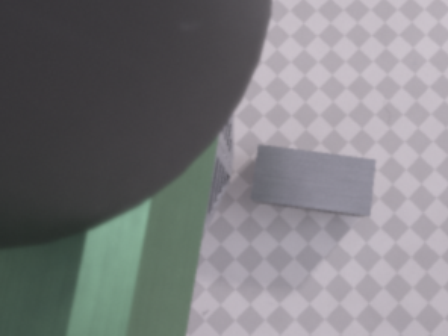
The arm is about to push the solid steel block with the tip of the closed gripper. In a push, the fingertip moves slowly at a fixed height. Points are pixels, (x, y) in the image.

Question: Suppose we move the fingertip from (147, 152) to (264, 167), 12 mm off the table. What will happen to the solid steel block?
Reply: It slides along with almost no turn.
